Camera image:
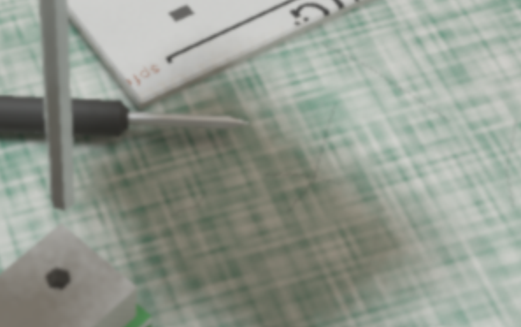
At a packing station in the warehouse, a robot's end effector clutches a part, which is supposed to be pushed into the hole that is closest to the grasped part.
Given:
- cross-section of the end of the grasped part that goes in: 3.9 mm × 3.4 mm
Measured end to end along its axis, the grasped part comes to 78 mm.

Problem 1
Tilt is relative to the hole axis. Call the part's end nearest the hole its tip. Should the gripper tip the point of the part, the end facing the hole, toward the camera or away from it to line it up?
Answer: Away from it
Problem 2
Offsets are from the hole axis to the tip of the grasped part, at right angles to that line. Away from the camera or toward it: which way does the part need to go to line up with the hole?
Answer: toward
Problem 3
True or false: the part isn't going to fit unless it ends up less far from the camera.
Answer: True
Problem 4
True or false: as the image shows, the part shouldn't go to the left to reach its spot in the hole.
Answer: False
